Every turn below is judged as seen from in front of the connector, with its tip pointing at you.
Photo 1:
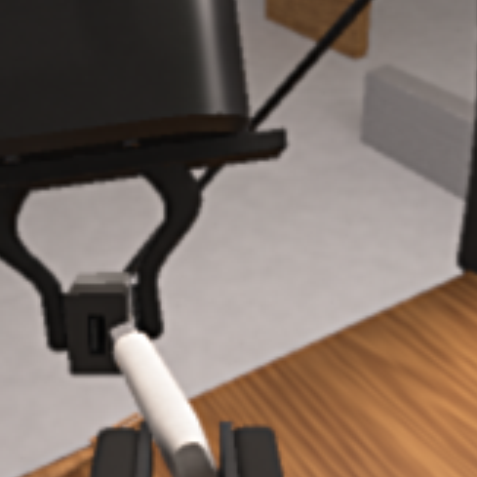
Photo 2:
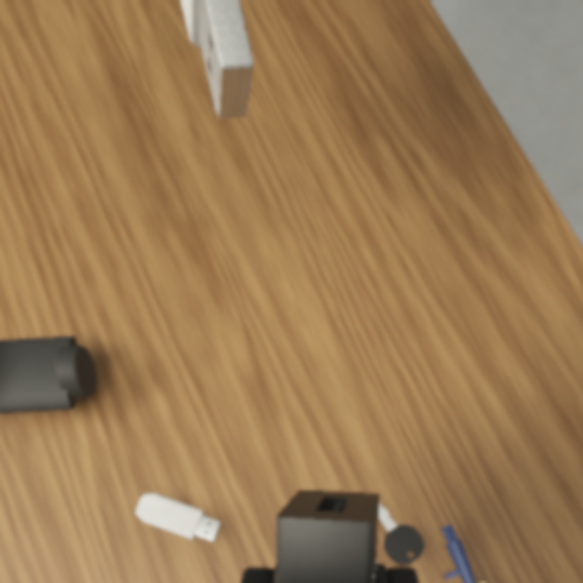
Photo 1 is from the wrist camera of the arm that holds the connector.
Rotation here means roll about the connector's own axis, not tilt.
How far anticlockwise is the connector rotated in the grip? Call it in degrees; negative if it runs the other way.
-20
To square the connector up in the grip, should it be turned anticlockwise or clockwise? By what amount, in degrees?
20° anticlockwise
